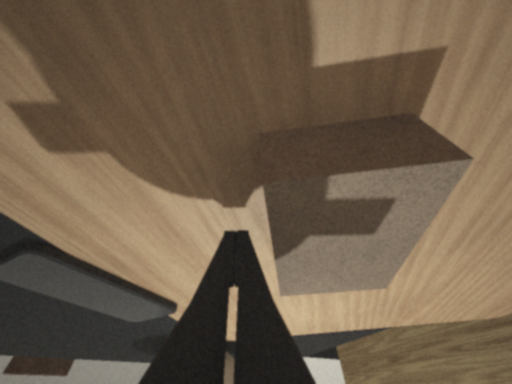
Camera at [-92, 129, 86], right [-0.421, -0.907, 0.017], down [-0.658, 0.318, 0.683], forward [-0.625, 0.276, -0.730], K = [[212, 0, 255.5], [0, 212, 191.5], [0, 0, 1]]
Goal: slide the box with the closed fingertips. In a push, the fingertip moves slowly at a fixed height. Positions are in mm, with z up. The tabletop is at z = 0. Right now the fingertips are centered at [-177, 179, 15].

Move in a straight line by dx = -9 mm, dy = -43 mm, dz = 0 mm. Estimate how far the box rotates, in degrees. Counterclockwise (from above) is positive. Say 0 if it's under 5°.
0

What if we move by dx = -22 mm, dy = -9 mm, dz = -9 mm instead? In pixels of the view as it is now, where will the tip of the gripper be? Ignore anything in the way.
[266, 237]

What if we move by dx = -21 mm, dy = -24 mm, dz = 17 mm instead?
[293, 269]

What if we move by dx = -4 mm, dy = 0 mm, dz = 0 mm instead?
[240, 237]

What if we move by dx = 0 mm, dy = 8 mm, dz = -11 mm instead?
[226, 222]

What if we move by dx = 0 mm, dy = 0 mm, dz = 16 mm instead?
[235, 259]

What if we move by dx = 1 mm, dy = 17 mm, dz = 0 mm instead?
[210, 240]
